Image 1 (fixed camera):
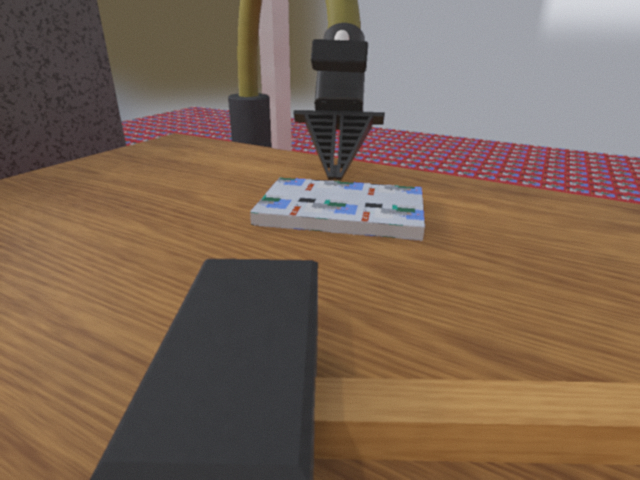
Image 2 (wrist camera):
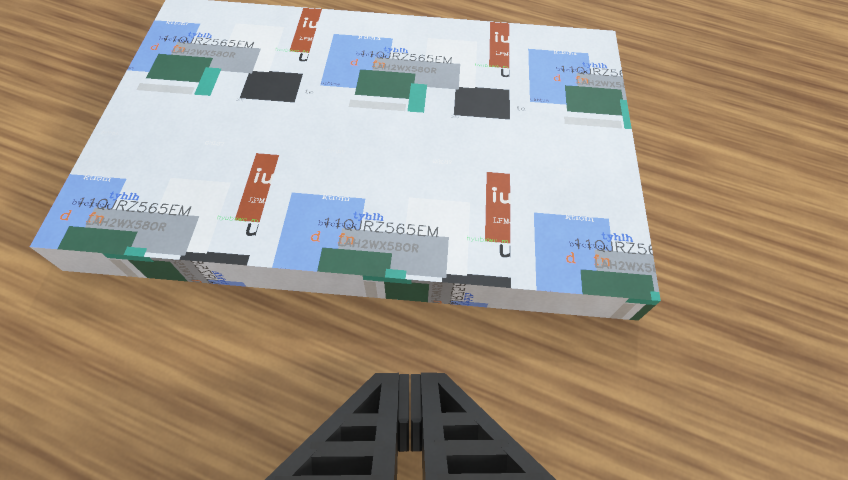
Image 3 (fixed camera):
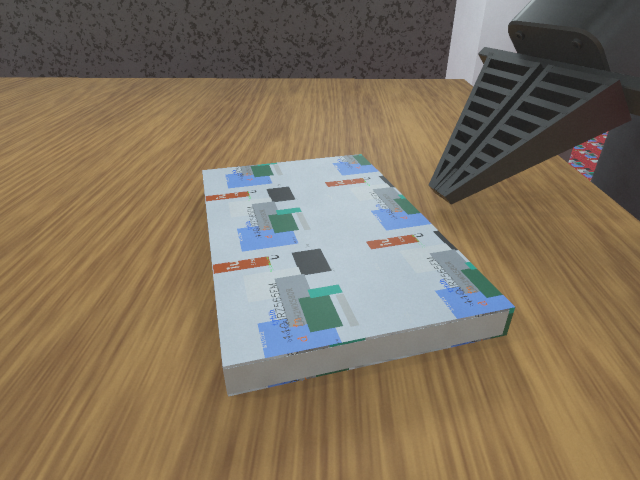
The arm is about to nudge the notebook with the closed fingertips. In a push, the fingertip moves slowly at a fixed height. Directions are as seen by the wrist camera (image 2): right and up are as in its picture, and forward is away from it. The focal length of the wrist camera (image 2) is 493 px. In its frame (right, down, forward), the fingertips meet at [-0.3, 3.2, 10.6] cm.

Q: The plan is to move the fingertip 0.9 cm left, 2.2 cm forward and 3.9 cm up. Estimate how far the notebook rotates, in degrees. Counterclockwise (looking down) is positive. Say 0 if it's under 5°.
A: 0
